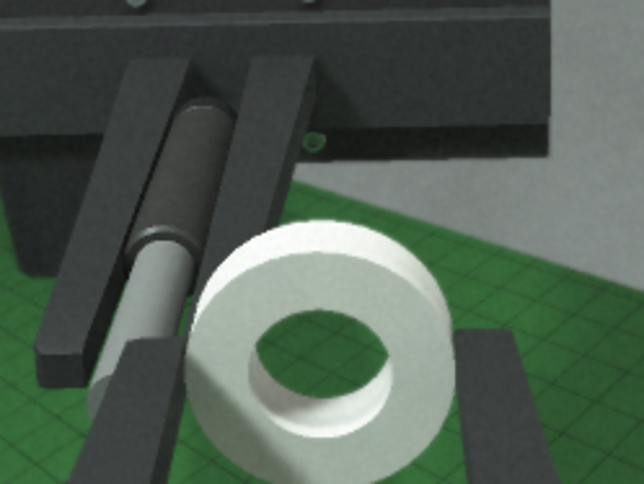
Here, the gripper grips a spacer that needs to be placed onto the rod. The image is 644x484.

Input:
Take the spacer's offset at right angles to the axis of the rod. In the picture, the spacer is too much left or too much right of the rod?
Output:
Too much right
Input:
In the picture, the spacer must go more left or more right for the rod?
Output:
More left
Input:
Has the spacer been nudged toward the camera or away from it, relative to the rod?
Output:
Toward it
